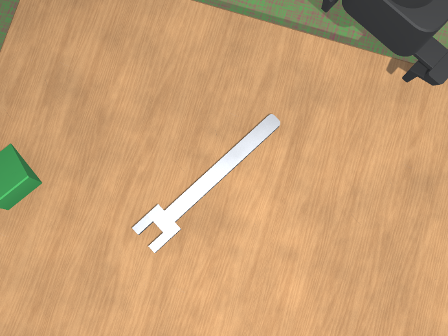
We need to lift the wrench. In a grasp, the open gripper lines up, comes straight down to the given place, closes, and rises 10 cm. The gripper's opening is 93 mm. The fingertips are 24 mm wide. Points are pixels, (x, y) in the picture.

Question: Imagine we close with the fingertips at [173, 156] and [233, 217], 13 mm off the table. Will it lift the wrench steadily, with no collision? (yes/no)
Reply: no
